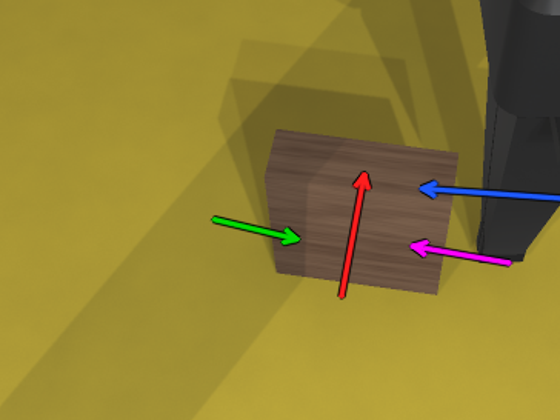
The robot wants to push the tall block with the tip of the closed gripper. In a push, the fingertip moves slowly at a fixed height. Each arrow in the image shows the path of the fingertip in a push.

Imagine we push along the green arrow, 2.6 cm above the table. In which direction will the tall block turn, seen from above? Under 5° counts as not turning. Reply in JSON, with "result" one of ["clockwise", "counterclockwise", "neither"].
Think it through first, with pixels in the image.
The push goes from (214, 219) to (297, 239).
In the image, it goes mostly right.
The center of mass is at (361, 217). Projected to the push's height, it's at (361, 227).
The push's line passes below the center of mass.
Pushing right, below the center of mass, turns it counterclockwise.
Answer: {"result": "counterclockwise"}
